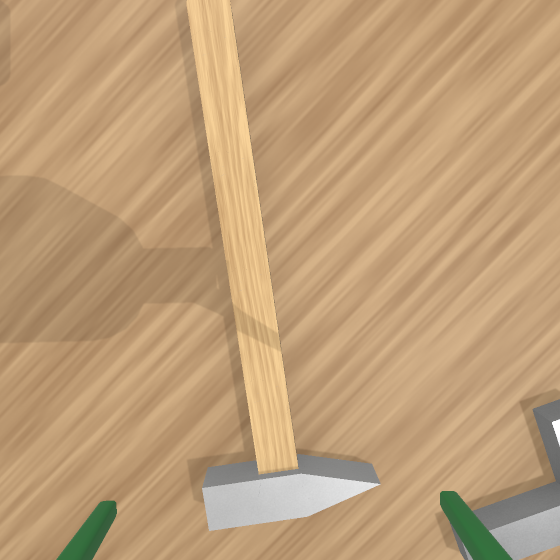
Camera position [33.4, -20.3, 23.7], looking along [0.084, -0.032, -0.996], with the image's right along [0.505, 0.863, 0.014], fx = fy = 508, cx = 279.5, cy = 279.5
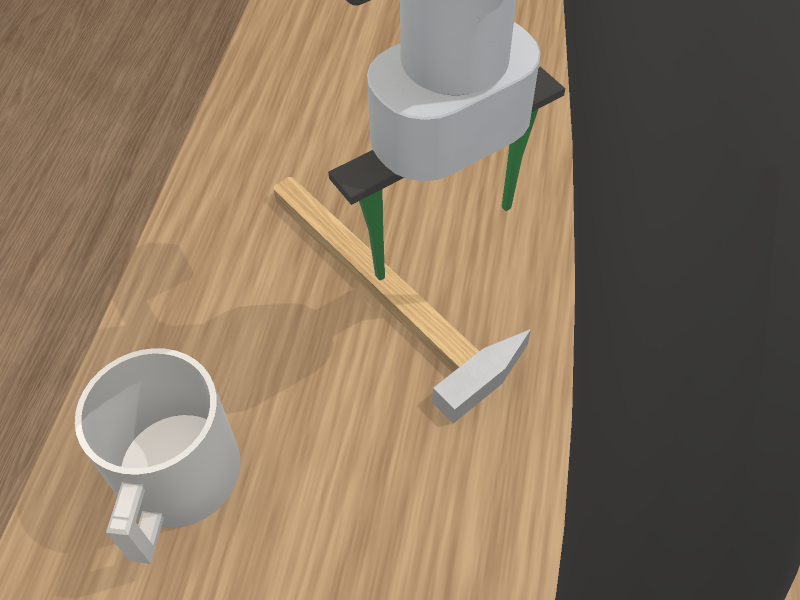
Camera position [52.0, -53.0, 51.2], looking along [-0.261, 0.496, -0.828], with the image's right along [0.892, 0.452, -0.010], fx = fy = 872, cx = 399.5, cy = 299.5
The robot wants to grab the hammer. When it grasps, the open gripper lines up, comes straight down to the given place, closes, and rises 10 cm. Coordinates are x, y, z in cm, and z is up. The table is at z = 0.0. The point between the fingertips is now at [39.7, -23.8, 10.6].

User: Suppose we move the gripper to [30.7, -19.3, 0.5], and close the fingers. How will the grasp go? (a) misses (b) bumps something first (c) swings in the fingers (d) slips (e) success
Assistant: c

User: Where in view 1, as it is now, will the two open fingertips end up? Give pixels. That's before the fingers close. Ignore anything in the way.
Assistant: [164, 173] and [358, 169]

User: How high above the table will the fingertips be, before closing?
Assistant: 0.5 cm

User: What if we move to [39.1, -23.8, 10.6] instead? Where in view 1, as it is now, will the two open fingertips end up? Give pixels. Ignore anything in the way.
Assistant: [105, 488] and [430, 478]

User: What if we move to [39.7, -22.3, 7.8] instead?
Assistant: [182, 439] and [451, 432]

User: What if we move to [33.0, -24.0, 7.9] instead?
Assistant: [21, 287] and [302, 280]

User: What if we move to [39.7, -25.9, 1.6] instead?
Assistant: [139, 422] and [333, 417]
